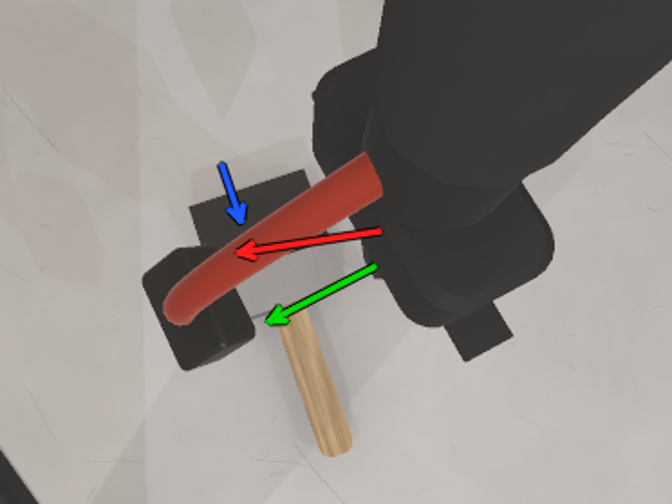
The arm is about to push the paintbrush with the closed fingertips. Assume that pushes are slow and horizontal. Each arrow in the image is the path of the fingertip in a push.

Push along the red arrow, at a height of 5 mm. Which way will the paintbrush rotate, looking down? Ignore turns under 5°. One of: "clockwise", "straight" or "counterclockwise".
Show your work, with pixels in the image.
The push goes from (379, 231) to (239, 252).
In the image, it goes mostly left.
The center of mass is at (280, 285).
The push's line passes above the center of mass.
Pushing left, above the center of mass, turns it counterclockwise.
Answer: counterclockwise
